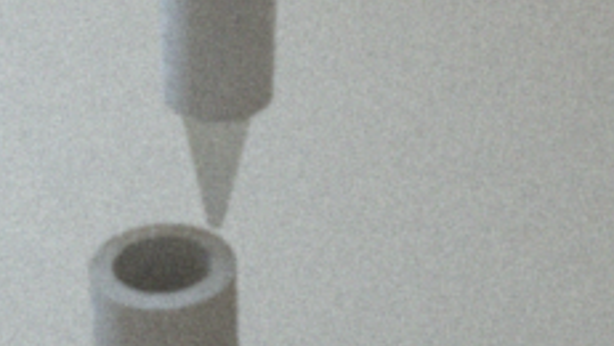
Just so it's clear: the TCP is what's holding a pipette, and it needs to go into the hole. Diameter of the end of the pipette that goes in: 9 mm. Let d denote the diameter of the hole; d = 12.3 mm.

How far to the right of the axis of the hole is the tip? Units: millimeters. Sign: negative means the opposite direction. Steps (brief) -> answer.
Tip at (215, 225), hole at (162, 264)
Gap along the axis ≈ 1.5 mm
Pushed straight in, it lands at (216, 235)
Its miss has a component of 54.7 px to the right
Scale that way ≈ 8.12 px/mm
Offset = 54.7 / 8.12 = 6.7 mm
So: 6.7
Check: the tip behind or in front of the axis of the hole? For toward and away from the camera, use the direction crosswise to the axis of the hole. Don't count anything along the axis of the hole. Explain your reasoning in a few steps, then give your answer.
Tip at (215, 225), hole at (162, 264)
Gap along the axis ≈ 1.5 mm
Pushed straight in, it lands at (216, 235)
Its miss has a component of 26.3 px away from the viewer
Scale that way ≈ 4.6 px/mm
Offset = 26.3 / 4.6 = 5.7 mm
So: behind
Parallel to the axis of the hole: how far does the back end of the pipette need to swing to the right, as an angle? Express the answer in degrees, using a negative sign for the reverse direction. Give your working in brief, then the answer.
Tip at (215, 225)
20 mm back along its center line: (217, 82)
If it were straight, that would be at (210, 81)
The difference has a component of 6.4 px to the right
At about 8.42 px/mm, that's 6.4 / 8.42 = 0.8 mm
Its back end leans asin(0.8 / 20) = 2° that way, so its tip points to the left
So: -2
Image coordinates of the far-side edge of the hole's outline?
(162, 235)
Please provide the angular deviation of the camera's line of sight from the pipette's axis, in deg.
56°
